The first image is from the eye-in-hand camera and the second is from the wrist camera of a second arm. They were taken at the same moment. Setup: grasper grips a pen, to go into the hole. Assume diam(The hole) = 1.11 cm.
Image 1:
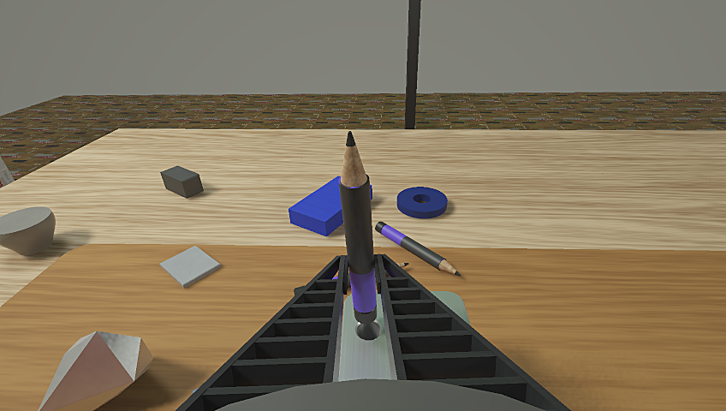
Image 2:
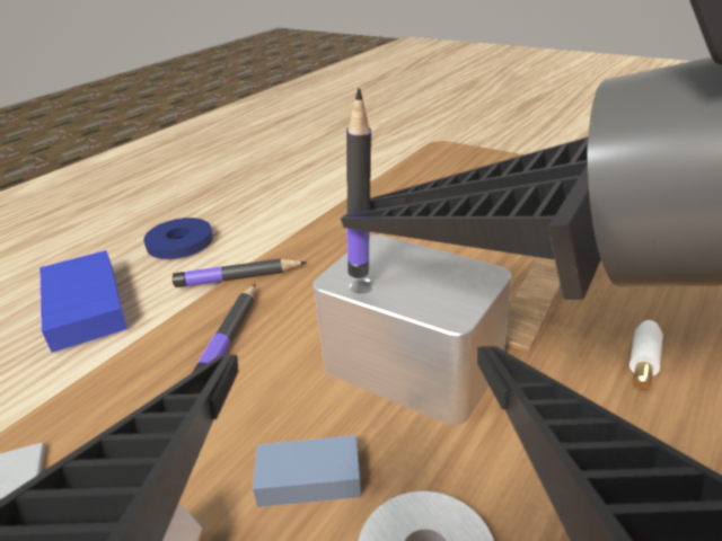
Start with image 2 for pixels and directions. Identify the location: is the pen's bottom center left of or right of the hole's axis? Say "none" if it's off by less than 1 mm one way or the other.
Left

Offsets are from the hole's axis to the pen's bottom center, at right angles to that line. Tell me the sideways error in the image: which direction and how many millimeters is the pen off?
Left, 1 mm

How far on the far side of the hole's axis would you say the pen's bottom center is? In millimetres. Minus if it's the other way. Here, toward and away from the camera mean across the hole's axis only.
0

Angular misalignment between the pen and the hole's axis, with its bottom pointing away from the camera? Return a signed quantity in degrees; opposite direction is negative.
5

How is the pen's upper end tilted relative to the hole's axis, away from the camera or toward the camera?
Toward

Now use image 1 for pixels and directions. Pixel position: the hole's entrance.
(368, 329)

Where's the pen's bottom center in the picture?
(365, 315)

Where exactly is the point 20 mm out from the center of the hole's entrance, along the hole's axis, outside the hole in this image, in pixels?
(367, 297)

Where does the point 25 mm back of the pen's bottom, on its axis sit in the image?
(362, 277)

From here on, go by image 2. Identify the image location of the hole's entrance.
(362, 286)

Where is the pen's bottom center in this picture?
(358, 273)

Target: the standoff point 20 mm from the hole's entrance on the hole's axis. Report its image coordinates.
(359, 250)

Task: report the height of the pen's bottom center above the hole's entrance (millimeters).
8 mm

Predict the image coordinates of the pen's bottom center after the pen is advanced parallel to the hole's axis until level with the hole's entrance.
(359, 286)

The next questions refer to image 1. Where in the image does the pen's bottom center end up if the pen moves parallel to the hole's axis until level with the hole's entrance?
(366, 327)
